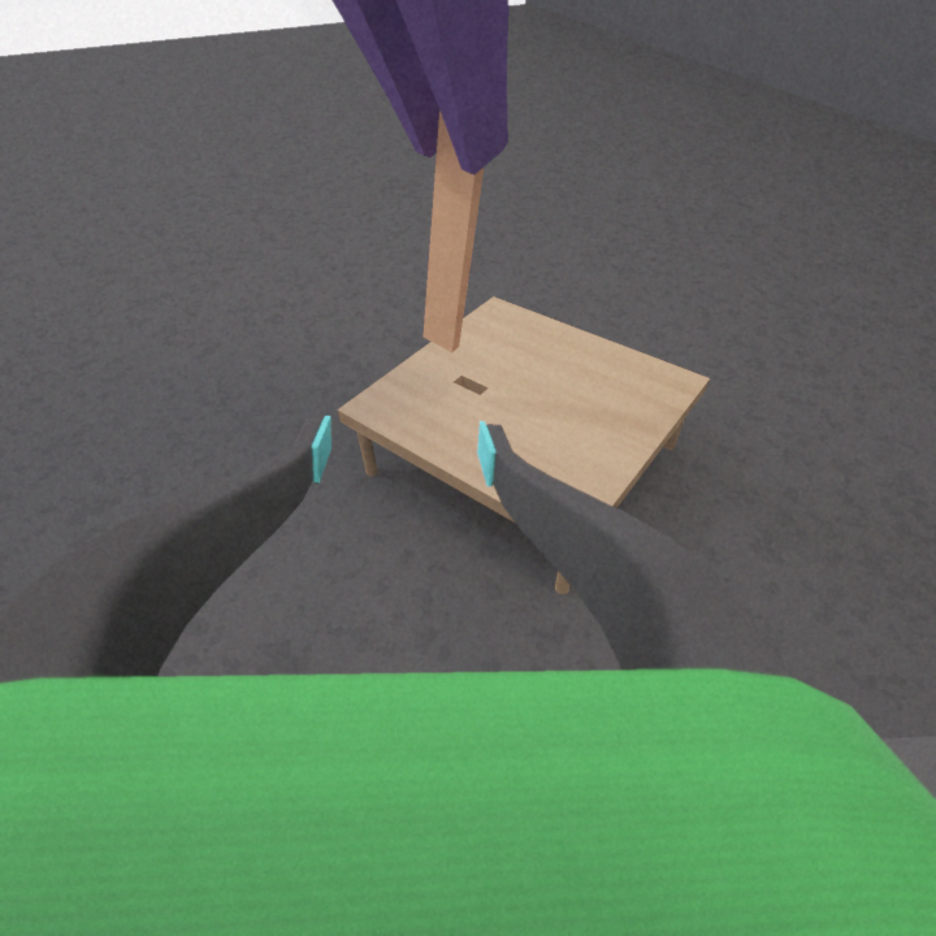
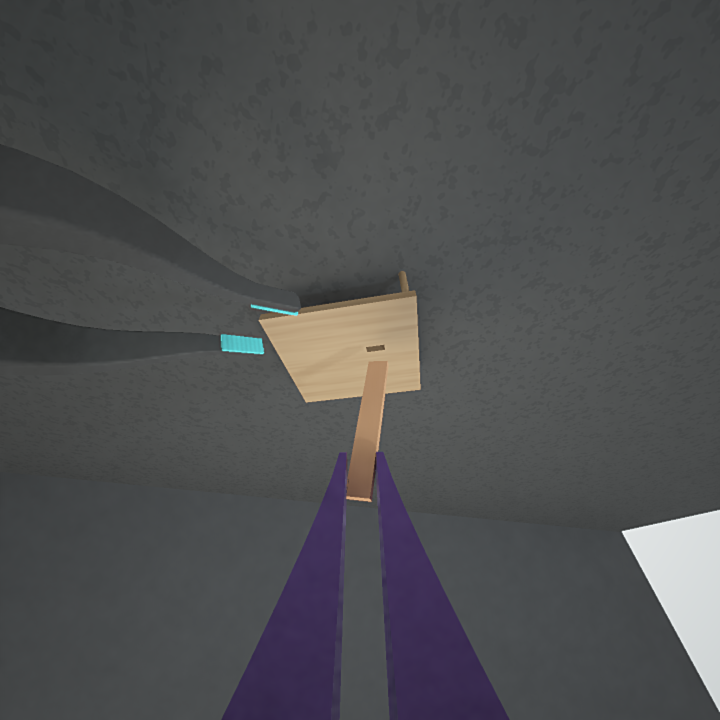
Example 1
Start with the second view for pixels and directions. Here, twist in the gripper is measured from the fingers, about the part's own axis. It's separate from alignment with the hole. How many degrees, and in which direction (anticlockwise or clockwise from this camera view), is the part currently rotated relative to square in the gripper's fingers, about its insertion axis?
13.5°, anticlockwise
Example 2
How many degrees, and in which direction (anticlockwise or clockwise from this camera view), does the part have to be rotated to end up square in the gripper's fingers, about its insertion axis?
13.5°, clockwise
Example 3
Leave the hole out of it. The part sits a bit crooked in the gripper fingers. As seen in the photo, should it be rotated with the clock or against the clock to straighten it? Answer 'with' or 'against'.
with
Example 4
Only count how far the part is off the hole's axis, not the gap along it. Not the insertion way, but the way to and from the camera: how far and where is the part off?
13 mm too close to the camera
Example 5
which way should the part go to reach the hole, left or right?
left
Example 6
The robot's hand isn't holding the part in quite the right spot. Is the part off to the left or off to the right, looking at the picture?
It's off to the right.
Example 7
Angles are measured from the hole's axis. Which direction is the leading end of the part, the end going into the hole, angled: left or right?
right
